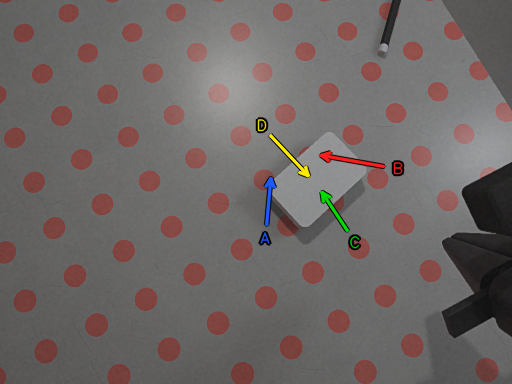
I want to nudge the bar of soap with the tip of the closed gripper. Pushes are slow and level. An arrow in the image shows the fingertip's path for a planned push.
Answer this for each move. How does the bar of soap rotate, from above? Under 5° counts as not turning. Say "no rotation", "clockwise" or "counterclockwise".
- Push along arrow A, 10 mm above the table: clockwise
